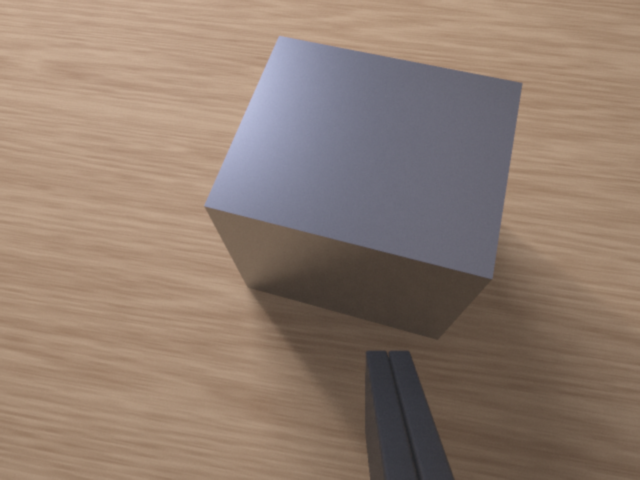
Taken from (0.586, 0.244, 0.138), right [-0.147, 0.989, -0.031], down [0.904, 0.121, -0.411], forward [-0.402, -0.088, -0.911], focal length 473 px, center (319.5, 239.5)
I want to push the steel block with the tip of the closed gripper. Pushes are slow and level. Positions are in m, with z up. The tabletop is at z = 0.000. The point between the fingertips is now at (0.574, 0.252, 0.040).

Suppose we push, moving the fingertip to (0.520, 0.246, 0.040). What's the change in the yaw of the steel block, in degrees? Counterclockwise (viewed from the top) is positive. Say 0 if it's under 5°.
20

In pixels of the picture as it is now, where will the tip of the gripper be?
(380, 157)

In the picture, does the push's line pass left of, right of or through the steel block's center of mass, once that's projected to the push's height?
Right of it
